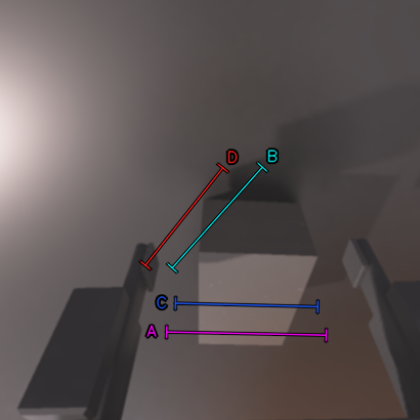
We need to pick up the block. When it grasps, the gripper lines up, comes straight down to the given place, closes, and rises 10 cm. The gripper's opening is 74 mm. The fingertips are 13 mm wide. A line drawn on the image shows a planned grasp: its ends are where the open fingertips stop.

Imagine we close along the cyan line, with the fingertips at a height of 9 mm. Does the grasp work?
No
